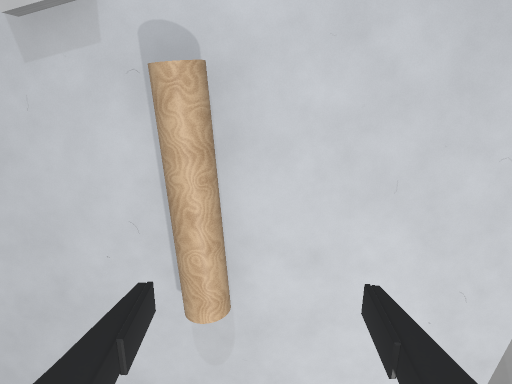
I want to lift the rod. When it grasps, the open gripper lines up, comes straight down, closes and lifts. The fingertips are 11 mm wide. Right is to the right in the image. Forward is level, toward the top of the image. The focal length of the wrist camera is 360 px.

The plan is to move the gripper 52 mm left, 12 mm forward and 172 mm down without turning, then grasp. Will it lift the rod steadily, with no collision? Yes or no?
Yes
